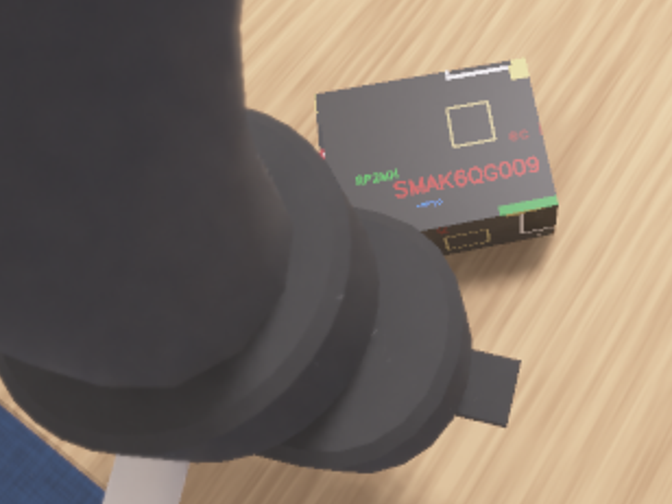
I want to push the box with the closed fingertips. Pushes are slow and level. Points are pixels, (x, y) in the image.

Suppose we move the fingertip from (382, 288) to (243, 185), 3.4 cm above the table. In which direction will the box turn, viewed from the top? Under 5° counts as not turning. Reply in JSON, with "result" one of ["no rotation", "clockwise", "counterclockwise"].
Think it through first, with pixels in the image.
In the image, it goes mostly left.
The center of mass is at (437, 165). Projected to the push's height, it's at (433, 152).
The push's line passes below the center of mass.
Pushing left, below the center of mass, turns it clockwise.
Answer: {"result": "clockwise"}
